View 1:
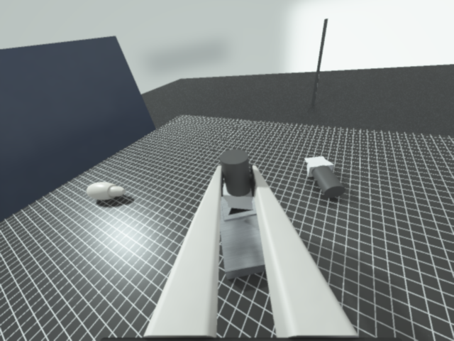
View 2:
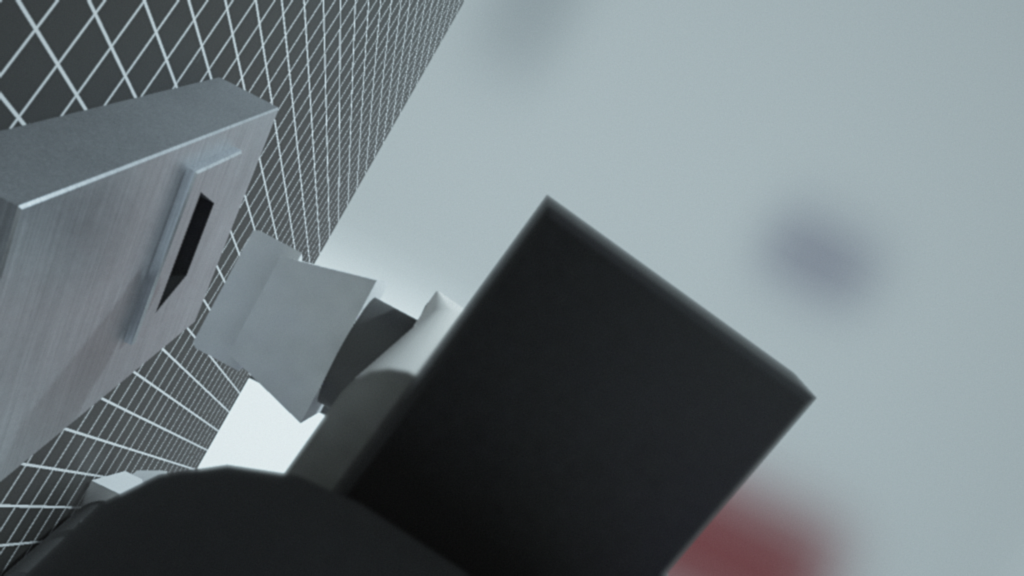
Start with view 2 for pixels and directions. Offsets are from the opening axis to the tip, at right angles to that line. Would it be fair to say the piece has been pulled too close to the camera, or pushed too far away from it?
pulled
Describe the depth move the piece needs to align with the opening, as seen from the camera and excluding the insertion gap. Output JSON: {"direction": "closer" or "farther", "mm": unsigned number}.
{"direction": "farther", "mm": 3.9}
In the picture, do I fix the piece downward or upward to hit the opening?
Fix it upward in the picture.
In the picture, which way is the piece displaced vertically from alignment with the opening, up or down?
Down
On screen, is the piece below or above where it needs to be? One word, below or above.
below
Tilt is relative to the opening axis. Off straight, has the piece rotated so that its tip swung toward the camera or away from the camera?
Away from the camera
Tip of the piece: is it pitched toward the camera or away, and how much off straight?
Away, 4°
